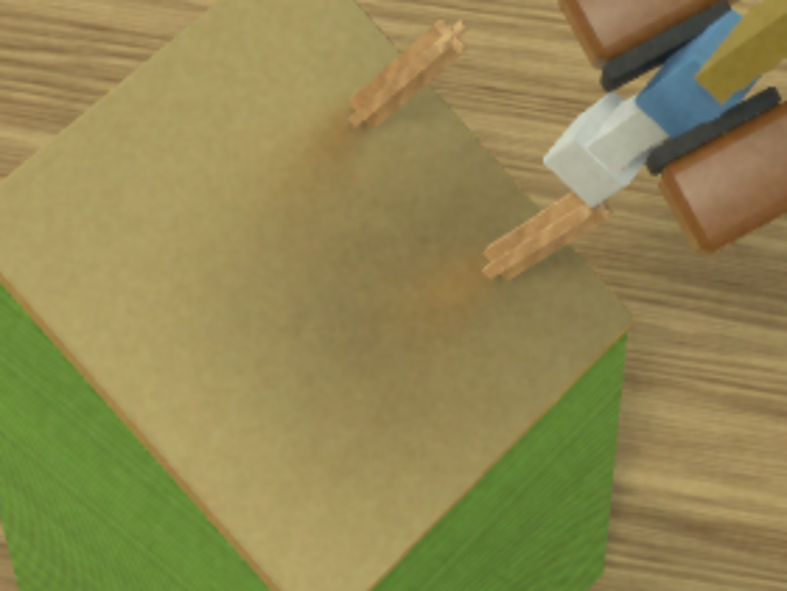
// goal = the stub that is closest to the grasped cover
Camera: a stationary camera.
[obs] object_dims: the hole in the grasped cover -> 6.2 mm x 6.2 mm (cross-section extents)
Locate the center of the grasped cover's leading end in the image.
(586, 161)

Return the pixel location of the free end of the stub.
(599, 199)

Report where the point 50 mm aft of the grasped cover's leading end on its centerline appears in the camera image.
(752, 43)

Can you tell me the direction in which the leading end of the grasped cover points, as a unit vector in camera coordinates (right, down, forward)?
[-0.36, 0.35, 0.87]

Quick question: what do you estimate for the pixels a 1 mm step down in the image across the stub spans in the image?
7.0

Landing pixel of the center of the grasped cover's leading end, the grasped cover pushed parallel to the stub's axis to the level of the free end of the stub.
(574, 169)

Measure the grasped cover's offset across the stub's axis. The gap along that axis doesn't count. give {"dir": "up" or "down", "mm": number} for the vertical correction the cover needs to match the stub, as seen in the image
{"dir": "down", "mm": 3.9}

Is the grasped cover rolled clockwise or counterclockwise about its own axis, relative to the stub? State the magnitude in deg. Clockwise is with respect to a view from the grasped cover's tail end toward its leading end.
Counterclockwise, 6 degrees

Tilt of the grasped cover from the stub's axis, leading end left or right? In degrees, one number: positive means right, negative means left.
0

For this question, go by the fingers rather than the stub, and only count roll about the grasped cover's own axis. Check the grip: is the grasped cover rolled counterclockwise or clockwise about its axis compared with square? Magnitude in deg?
Counterclockwise, 21 degrees

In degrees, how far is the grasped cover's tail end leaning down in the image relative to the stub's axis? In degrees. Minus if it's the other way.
-1

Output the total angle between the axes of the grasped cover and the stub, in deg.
1 degree
